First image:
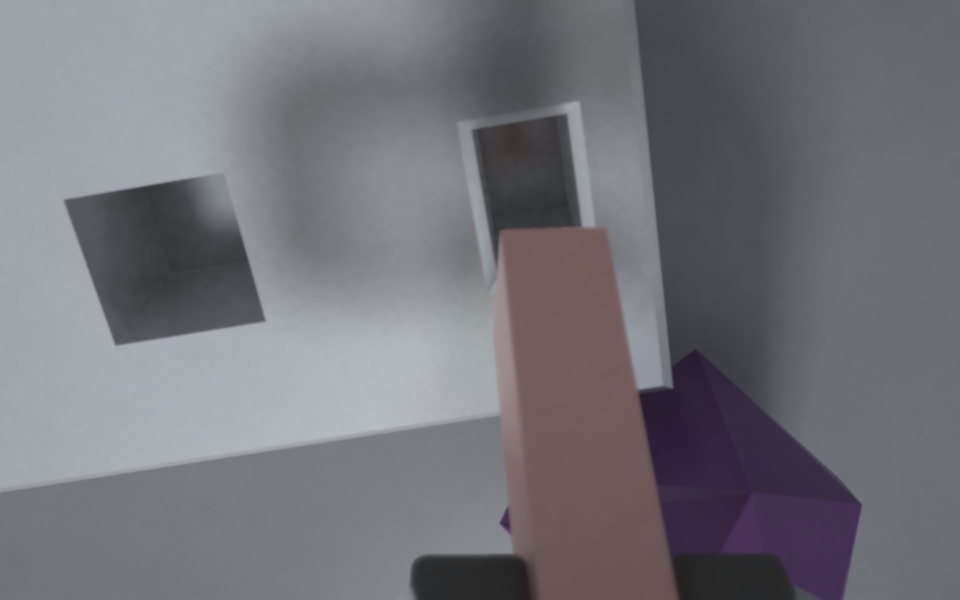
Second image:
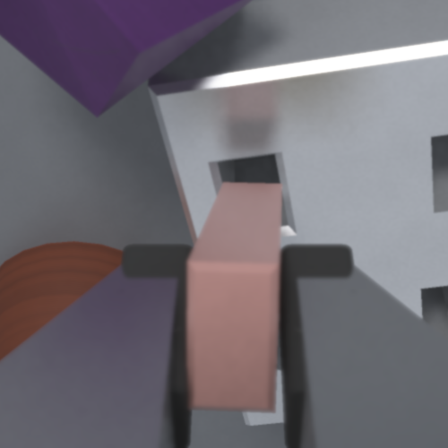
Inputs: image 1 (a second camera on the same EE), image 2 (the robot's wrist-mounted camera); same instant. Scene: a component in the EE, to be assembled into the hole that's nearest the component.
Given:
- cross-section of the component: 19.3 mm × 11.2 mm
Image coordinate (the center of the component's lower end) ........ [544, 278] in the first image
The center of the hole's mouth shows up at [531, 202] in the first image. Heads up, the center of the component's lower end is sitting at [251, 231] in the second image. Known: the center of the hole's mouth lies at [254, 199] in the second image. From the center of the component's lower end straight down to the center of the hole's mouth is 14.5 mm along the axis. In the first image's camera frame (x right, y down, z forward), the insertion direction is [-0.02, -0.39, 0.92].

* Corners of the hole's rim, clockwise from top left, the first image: [471, 132], [568, 116], [588, 267], [497, 282]
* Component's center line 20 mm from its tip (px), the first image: [566, 434]
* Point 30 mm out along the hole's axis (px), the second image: [256, 308]
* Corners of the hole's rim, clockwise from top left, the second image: [217, 166], [275, 159], [288, 230], [234, 237]
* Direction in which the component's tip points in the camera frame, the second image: [0.06, -0.16, 0.99]
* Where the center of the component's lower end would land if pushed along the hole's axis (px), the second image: [250, 183]
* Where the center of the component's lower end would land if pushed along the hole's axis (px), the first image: [536, 236]

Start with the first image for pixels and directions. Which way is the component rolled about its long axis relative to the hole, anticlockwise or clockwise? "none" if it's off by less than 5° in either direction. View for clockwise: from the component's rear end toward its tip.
Clockwise

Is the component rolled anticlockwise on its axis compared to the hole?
No

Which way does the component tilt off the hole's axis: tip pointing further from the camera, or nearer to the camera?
Nearer

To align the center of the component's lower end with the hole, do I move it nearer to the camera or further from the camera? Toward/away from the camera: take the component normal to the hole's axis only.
Nearer

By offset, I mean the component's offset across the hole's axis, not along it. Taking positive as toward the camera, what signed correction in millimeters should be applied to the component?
+4.5 mm

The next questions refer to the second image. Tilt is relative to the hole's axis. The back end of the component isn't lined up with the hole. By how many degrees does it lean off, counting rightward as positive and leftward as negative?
-3°

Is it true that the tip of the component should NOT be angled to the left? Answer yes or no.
no
